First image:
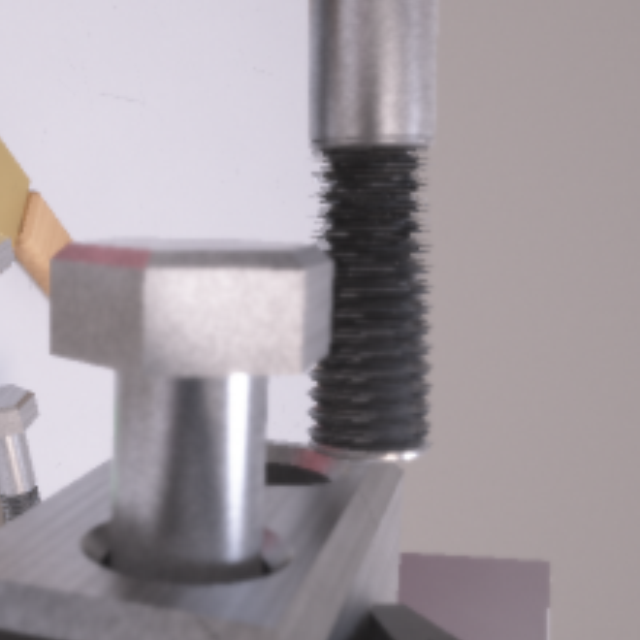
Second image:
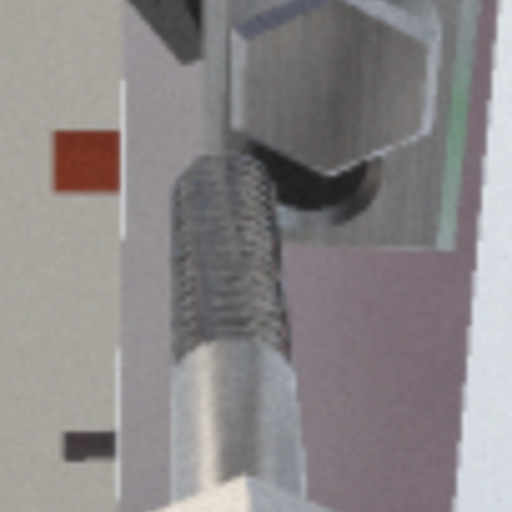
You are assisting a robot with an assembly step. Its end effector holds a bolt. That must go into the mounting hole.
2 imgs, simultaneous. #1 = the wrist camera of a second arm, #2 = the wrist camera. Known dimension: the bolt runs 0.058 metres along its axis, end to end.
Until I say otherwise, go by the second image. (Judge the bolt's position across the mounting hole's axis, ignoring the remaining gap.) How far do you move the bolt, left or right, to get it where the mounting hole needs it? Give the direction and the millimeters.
10 mm right
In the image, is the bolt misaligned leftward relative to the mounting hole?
Yes
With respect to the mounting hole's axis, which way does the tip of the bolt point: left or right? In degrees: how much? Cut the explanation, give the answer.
left, 2°
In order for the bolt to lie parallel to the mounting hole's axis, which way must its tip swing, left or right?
right
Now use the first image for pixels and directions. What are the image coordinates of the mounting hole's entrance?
(266, 463)
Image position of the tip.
(368, 448)
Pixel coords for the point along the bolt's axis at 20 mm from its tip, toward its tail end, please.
(370, 243)
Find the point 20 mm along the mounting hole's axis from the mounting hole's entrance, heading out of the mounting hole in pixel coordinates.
(273, 265)
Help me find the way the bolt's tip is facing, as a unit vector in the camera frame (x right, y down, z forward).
[0.02, 0.99, 0.11]
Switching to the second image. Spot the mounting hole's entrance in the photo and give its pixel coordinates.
(310, 172)
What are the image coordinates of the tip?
(222, 190)
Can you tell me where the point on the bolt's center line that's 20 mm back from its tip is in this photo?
(229, 316)
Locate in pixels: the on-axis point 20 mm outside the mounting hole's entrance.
(319, 294)
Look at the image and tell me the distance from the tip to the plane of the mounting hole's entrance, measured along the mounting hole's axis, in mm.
2 mm
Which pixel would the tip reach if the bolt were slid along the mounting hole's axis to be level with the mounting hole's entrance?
(222, 177)
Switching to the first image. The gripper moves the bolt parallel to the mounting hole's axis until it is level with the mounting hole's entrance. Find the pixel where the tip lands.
(367, 472)
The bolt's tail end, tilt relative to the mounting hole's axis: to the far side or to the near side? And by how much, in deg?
0°
